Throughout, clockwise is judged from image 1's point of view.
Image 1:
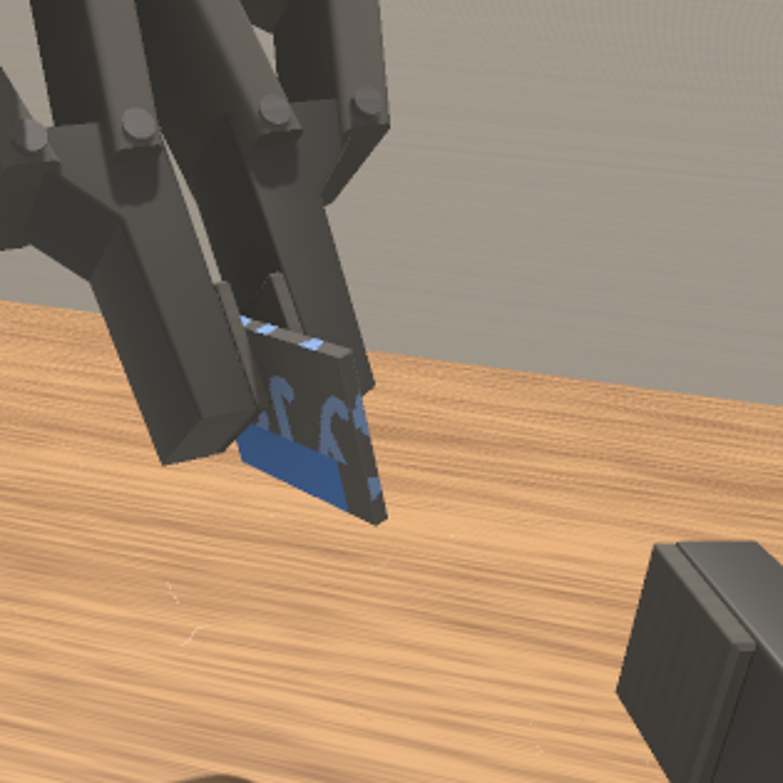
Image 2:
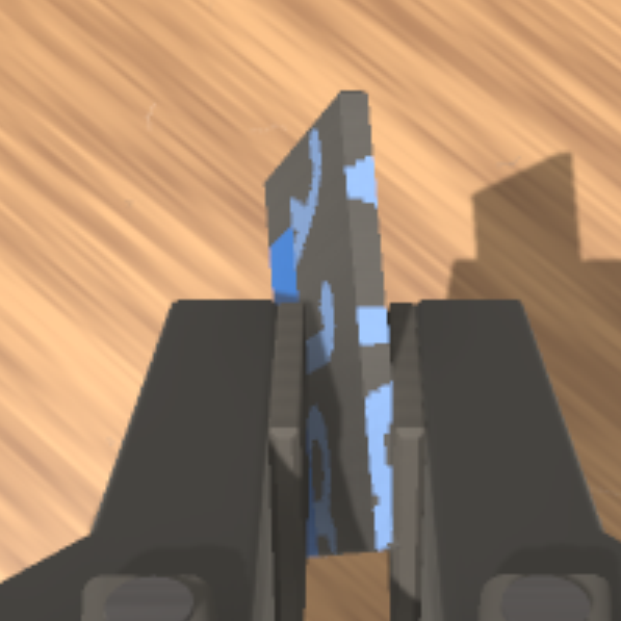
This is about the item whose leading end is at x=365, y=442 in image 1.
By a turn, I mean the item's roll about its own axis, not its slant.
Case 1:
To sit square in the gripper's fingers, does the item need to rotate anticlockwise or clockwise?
clockwise

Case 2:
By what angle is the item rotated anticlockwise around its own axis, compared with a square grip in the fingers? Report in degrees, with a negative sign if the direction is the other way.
+16
